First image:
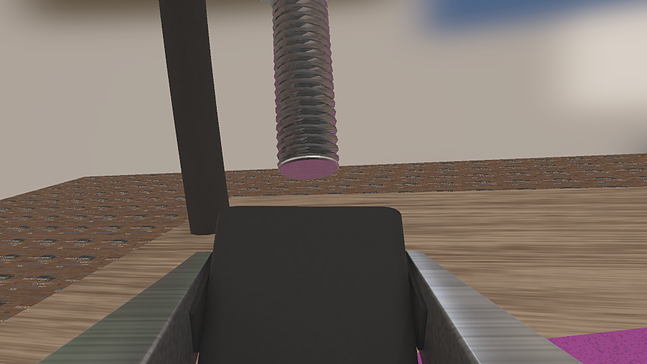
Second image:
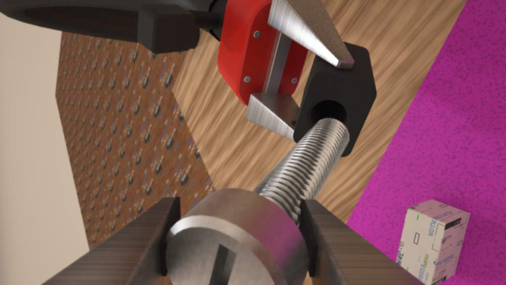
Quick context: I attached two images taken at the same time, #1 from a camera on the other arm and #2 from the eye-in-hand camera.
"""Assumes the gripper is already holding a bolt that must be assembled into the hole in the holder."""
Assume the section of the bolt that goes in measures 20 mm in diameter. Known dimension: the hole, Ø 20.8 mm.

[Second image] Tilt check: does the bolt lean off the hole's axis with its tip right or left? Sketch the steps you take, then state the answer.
Tip at [330, 135]
50 mm back along its center line: [298, 178]
If it were straight, that would be at [326, 196]
The difference has a component of 29.5 px left
At about 2.54 px/mm, that's 29.5 / 2.54 = 11.6 mm
Its back end leans asin(11.6 / 50) = 13° that way, so its tip points right
Answer: Right

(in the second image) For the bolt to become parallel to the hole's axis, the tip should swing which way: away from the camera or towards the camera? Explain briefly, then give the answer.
Tip at [330, 135]
50 mm back along its center line: [298, 178]
If it were straight, that would be at [326, 196]
The difference has a component of 12.5 px towards the camera
At about 2.0 px/mm, that's 12.5 / 2.0 = 6.2 mm
Its back end leans asin(6.2 / 50) = 7° that way, so its tip points away from the camera
Answer: Towards

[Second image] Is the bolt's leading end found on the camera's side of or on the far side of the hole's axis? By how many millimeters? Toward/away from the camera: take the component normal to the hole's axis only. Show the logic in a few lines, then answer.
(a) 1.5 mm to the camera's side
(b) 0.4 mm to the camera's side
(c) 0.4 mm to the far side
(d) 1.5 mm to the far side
The second image: tip at [330, 135], hole at [328, 118]
The first image: tip at [308, 170], hole at [315, 234]
Let g be the gap along the axis, d the offset away from the second image's camera, and s the offset to the right in the second image
s ≈ 1.9 mm
In the second image it looks 8.8 mm out along the axis: 0.44 g + 0.9 d - 0.01 s = 8.8
In the first image it looks 20.1 mm out along the axis: 0.9 g - 0.12 d - 0.43 s = 20.1
Solving: g = 23.0 mm, d = -1.5 mm
Answer: a

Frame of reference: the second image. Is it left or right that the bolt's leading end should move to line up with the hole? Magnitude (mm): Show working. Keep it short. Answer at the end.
Tip at [330, 135], hole at [328, 118]
Gap along the axis ≈ 23.1 mm
Pushed straight in, it lands at [331, 115]
Its miss has a component of 3.3 px right
Scale that way ≈ 1.79 px/mm
Offset = 3.3 / 1.79 = 1.8 mm
Answer: 1.8 mm left

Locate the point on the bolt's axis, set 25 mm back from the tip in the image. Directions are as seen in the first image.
[304, 98]

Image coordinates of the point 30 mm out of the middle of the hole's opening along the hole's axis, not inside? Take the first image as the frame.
[315, 149]

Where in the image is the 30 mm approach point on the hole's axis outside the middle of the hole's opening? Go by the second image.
[326, 144]

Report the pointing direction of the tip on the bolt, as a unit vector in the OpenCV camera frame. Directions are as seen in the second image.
[0.44, -0.36, 0.82]

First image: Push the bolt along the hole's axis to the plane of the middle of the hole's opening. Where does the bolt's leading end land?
[308, 236]

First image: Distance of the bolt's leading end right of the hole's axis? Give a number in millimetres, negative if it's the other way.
-2.1

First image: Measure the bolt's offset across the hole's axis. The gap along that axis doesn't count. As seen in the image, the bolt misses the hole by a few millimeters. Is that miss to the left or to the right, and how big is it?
To the left, 2.1 mm
